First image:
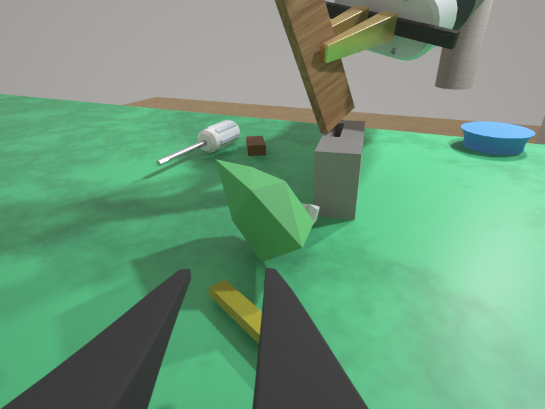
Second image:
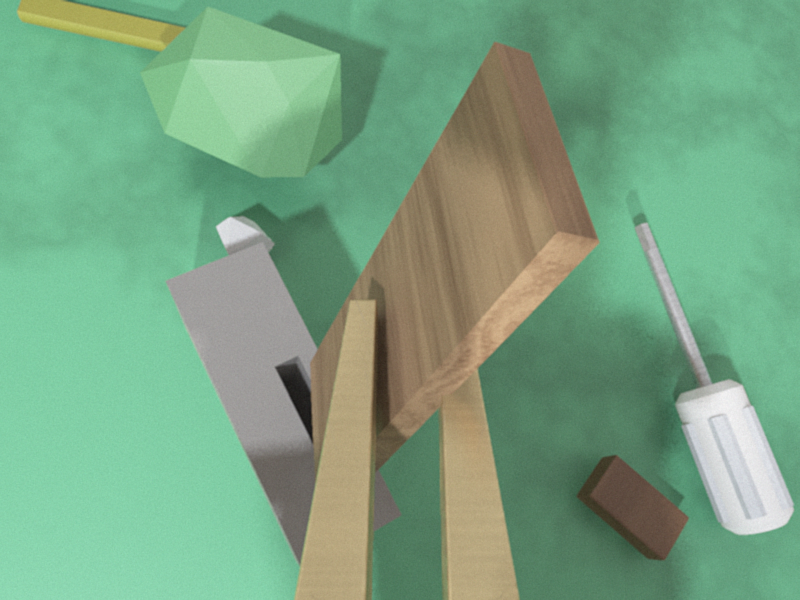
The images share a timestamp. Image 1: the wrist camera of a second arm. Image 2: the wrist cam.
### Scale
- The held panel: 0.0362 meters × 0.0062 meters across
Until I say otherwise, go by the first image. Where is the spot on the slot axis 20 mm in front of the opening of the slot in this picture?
(339, 99)

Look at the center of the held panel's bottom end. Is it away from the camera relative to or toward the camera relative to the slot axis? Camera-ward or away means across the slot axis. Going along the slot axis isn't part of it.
away

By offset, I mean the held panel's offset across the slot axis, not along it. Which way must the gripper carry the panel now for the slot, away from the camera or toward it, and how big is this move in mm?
Toward the camera, 2.1 mm.

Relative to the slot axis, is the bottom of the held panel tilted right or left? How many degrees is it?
right, 20°

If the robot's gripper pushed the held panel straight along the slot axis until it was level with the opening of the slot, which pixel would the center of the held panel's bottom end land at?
(337, 128)

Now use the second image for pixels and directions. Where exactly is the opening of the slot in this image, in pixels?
(318, 426)

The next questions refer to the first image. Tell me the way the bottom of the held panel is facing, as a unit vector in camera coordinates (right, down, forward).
[0.38, 0.79, 0.49]

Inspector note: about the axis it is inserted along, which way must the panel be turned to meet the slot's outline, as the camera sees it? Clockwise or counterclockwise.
counterclockwise

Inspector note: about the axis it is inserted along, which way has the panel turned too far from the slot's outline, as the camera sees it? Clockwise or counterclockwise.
clockwise

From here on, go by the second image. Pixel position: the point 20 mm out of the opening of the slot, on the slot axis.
(325, 414)

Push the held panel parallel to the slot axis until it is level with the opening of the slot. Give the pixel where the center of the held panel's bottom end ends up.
(323, 433)

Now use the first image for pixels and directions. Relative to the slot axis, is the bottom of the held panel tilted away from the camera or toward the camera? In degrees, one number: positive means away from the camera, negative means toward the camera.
9

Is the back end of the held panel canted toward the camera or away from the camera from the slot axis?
toward

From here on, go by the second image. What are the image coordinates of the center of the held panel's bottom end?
(325, 430)

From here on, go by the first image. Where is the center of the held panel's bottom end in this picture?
(338, 120)

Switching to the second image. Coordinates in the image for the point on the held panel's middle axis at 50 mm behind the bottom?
(407, 316)

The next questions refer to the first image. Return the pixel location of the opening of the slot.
(337, 129)

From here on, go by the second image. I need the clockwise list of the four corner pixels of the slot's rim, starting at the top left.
(274, 366), (298, 355), (364, 487), (340, 500)
